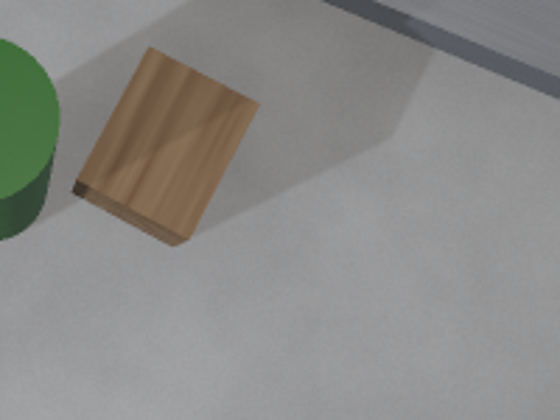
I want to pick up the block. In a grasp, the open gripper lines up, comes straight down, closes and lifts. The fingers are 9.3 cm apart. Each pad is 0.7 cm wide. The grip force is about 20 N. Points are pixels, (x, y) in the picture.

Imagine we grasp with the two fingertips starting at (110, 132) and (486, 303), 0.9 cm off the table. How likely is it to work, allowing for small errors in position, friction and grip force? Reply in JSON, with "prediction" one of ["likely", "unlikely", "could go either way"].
{"prediction": "could go either way"}
